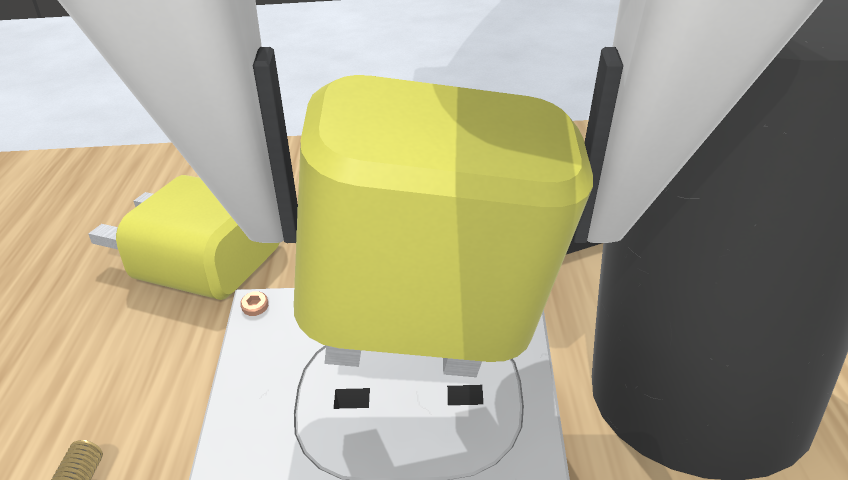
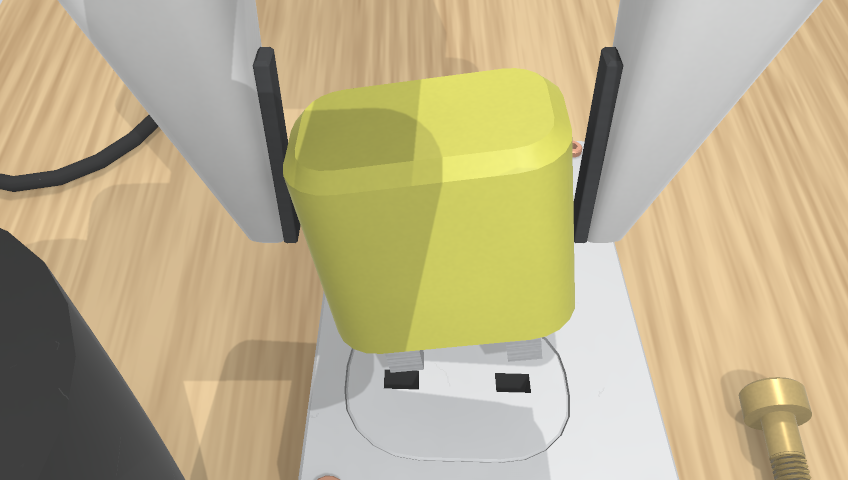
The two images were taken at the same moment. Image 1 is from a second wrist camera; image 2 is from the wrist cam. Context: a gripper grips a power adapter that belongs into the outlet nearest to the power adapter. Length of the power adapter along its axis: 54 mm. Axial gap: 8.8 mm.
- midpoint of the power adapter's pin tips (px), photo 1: (401, 363)
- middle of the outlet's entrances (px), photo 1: (408, 396)
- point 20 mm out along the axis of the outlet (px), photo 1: (400, 331)
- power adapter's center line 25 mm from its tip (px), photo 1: (420, 272)
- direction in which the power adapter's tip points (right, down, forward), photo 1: [-0.15, 0.71, 0.69]
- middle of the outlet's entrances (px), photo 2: (457, 381)
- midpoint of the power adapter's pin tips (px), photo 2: (465, 358)
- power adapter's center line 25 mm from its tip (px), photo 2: (448, 265)
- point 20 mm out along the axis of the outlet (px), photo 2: (466, 313)
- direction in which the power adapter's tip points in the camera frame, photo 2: [0.15, 0.73, 0.67]
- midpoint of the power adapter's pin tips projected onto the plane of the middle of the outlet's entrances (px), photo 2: (461, 386)
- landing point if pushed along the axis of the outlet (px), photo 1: (404, 390)
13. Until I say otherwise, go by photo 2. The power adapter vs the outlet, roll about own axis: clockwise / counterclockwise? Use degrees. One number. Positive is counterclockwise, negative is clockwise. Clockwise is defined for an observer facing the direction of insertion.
0
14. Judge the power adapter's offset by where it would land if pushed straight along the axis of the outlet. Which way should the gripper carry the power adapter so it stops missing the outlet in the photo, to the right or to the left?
It should carry it to the left.
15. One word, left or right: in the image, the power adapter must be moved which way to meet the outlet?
left
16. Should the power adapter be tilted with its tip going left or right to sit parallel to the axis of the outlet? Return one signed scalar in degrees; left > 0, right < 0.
11
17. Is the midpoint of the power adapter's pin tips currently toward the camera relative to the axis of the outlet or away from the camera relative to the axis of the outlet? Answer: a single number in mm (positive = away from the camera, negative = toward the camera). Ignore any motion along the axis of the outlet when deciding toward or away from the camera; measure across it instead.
-1.2
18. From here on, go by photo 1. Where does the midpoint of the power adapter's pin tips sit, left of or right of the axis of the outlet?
left
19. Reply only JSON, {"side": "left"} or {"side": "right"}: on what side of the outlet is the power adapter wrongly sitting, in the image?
{"side": "left"}
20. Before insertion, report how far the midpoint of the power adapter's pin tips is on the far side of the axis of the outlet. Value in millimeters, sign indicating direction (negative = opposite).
1.4
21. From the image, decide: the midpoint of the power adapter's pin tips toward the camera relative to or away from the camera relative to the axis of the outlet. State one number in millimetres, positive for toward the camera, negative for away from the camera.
-1.4
